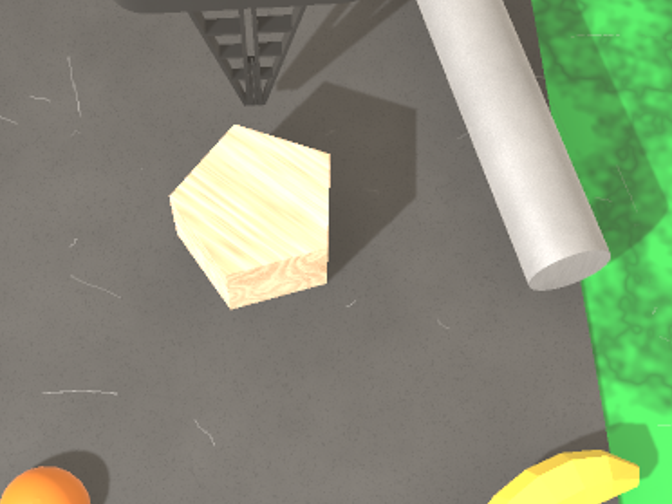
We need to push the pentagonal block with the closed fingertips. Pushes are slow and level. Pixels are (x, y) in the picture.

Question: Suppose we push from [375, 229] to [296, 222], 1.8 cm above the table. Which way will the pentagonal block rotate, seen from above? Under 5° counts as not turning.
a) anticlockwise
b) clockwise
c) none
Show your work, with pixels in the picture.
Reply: In the picture, it goes mostly left.
The center of mass is at [259, 217].
The push's line passes through the center of mass.
Pushing left, through the center of mass, slides it with almost no turn.
Answer: c
